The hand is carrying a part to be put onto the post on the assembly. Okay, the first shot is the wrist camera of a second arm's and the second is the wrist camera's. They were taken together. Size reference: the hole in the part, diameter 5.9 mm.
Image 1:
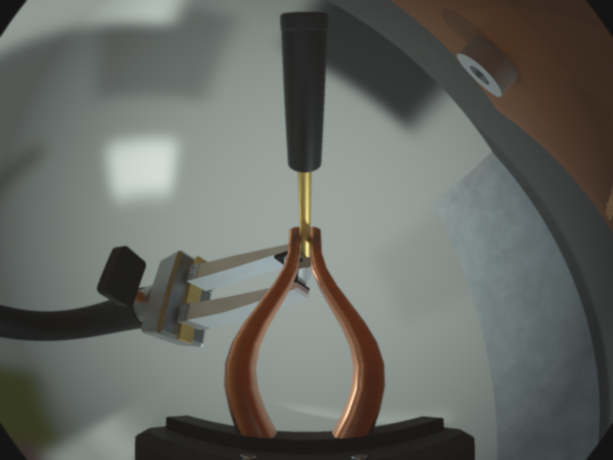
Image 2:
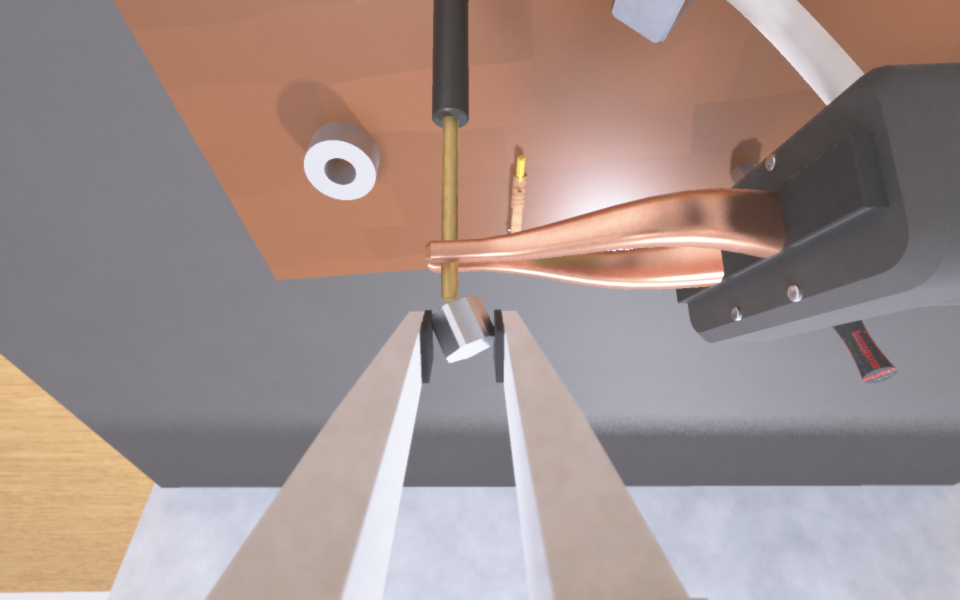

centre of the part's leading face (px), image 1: (298, 259)
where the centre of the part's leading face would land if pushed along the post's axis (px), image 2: (454, 296)
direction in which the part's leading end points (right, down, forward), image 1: [0.12, -0.88, -0.46]
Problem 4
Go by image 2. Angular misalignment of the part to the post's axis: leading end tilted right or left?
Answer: left
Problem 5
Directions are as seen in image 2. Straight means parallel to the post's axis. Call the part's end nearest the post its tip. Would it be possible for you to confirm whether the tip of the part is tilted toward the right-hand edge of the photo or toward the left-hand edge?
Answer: It is tilted toward the left-hand edge.
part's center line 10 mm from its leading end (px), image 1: (297, 272)
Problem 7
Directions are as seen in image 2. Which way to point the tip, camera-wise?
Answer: Toward the camera.
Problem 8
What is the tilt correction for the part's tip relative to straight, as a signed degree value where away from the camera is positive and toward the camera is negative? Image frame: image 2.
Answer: -8°
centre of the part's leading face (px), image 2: (454, 309)
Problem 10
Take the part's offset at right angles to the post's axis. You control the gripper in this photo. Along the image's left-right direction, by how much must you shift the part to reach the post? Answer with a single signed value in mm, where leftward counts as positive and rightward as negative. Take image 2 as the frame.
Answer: +2 mm
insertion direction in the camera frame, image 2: [-0.01, -0.98, 0.20]
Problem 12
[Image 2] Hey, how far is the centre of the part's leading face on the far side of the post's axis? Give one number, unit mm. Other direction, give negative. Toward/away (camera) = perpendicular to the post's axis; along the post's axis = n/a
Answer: -4
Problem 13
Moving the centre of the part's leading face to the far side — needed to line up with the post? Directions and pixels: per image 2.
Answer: yes
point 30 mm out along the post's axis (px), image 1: (305, 275)
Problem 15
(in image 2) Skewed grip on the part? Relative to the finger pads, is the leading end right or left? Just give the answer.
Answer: left
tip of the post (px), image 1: (305, 253)
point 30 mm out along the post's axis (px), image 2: (448, 392)
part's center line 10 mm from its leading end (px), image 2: (466, 336)
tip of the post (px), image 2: (449, 299)
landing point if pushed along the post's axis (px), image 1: (298, 256)
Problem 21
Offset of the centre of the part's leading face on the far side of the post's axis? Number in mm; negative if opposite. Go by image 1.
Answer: -2
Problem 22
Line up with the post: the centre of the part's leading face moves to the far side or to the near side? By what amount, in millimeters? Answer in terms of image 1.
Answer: far side, 2 mm
